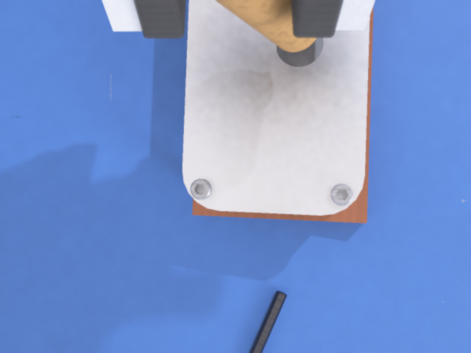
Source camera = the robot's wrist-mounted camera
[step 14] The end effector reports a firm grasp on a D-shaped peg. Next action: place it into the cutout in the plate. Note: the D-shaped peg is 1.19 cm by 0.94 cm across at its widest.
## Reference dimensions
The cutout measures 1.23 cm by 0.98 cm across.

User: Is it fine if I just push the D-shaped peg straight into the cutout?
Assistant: No. Tilt the D-shaped peg's rear end 18° to the right and 5° nearer to the camera, pivoting on its tip. Turn it 3° clockwise, as seen from its rear end. Then push it straight in.
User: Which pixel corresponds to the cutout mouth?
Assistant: [299, 43]
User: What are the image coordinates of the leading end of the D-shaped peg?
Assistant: [296, 27]
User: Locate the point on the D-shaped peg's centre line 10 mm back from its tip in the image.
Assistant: [279, 12]
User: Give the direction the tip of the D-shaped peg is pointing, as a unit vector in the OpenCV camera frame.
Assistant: [0.47, 0.06, 0.88]
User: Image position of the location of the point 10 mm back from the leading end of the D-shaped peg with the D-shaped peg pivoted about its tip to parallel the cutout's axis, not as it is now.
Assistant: [294, 11]
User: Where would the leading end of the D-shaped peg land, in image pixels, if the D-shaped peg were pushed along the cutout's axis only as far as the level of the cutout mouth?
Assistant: [299, 44]
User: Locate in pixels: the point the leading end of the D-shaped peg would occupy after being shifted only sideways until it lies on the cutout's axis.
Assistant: [296, 26]
